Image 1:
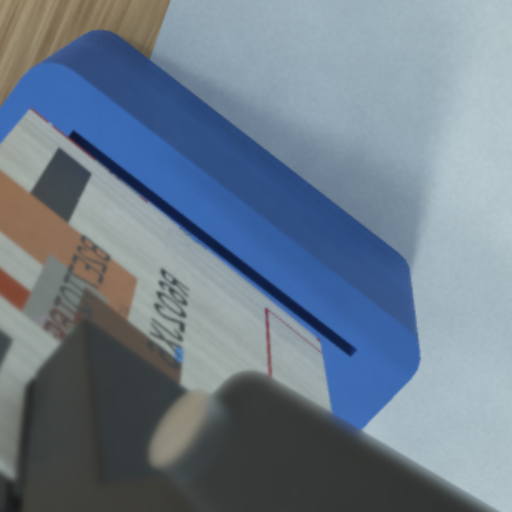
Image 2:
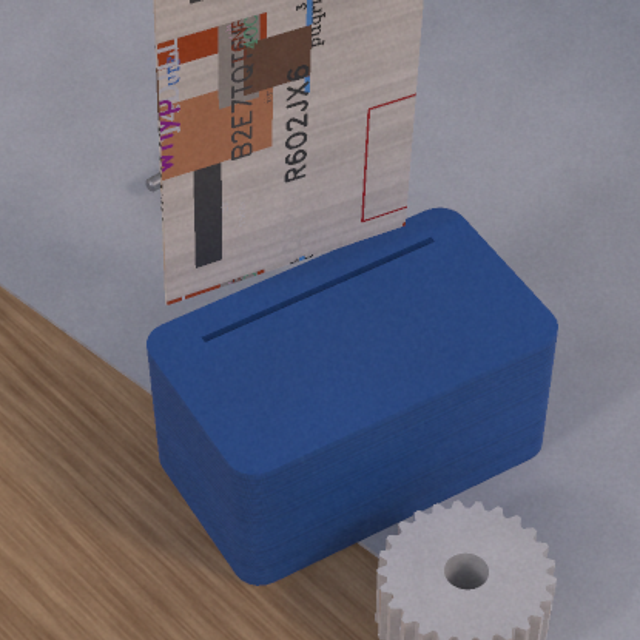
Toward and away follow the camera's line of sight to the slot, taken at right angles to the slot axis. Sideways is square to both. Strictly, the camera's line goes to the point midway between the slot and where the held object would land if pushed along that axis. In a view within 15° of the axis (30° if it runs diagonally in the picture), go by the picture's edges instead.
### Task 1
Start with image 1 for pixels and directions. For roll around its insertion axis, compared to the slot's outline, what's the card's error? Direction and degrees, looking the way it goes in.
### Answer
Clockwise 2°

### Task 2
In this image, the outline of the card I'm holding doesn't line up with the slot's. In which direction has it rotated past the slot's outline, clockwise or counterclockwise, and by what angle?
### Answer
Clockwise, 2°.

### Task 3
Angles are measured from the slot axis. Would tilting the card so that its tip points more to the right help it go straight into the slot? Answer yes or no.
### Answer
yes

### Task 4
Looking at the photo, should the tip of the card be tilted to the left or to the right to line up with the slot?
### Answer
To the right.

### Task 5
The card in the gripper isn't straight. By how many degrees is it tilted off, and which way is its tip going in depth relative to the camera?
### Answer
2°, tip away from the camera

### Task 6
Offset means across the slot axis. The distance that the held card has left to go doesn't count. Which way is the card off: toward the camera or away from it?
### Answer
Toward the camera, 3.3 mm.

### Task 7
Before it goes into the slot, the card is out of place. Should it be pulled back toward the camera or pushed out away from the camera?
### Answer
Pushed out

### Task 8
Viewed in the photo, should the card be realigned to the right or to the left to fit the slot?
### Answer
Right

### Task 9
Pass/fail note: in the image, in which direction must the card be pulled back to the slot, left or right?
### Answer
Right

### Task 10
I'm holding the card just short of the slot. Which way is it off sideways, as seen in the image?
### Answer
Left.
